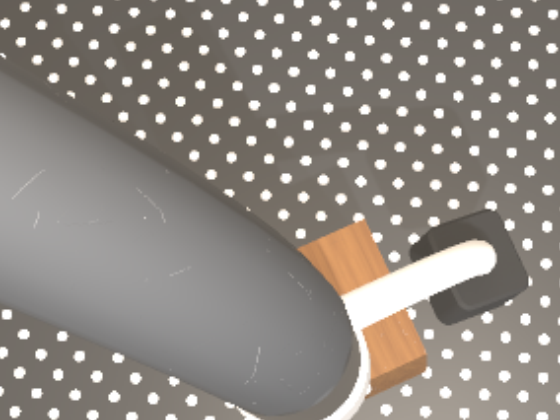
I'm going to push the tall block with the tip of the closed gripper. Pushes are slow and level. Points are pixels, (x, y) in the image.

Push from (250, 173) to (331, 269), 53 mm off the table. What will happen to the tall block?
It slides along with almost no turn.
